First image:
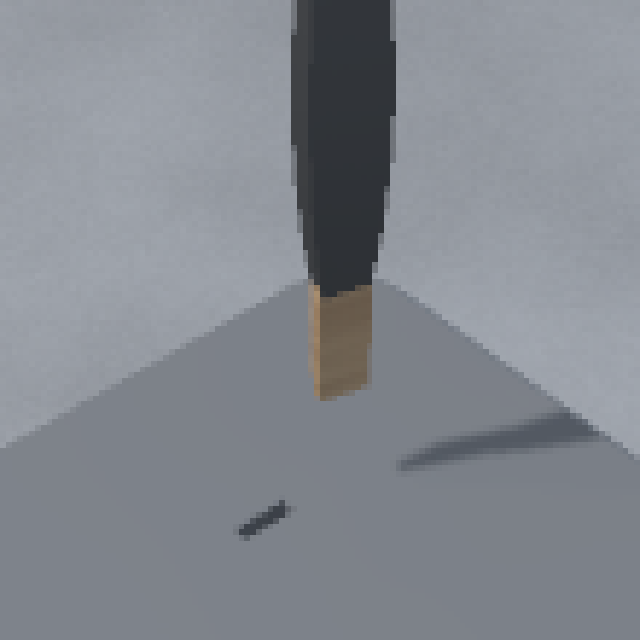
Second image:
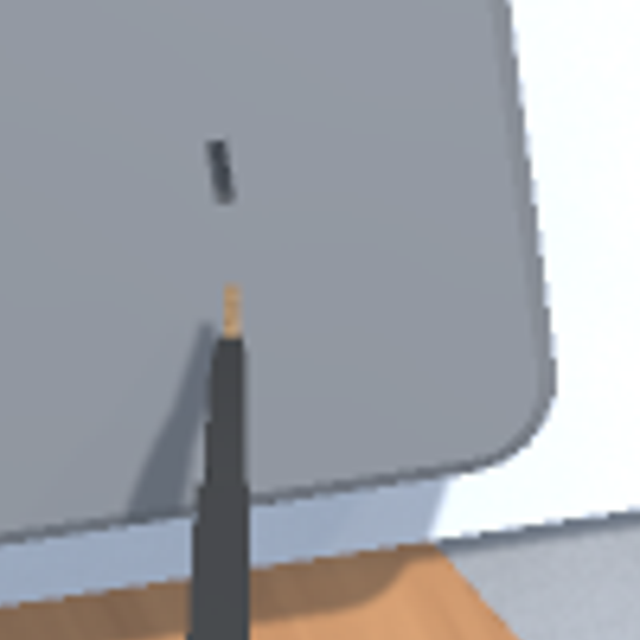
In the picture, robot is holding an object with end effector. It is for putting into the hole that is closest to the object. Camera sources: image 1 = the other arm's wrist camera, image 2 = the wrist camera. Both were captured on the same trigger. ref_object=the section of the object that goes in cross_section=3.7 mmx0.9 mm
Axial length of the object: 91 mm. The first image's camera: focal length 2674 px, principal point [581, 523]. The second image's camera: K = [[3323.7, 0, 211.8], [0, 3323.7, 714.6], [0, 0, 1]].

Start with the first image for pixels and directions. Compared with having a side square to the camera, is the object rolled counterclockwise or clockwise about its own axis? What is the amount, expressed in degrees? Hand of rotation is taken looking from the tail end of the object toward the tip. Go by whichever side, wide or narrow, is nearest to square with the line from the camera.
Unclear from this view: probably between 15.0° counterclockwise and 50.0° counterclockwise. A closer look or another angle would help.

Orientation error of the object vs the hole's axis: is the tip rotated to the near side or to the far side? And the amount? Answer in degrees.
Near side, 1.2°

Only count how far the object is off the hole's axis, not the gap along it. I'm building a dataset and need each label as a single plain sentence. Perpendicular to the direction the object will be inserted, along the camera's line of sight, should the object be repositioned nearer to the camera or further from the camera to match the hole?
It should be repositioned nearer to the camera.

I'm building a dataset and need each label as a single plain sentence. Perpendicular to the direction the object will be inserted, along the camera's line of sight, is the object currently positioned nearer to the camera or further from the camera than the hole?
It is positioned further from the camera.

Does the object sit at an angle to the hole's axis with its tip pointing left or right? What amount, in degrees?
Left, 5.9°

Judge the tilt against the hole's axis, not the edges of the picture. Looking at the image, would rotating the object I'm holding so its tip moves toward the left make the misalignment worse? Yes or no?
Yes
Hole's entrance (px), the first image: [265, 519]
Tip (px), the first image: [341, 390]
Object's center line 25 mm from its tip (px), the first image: [343, 59]
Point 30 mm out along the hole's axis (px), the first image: [203, 145]
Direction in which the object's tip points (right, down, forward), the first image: [-0.06, 0.74, 0.67]
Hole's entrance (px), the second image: [220, 173]
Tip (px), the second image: [232, 311]
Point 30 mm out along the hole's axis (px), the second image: [223, 295]
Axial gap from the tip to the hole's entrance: 7.2 mm
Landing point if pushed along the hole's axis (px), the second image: [231, 282]
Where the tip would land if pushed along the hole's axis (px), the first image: [352, 471]

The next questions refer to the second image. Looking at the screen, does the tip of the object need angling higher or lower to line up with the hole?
Lower

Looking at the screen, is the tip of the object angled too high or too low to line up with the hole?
Too high
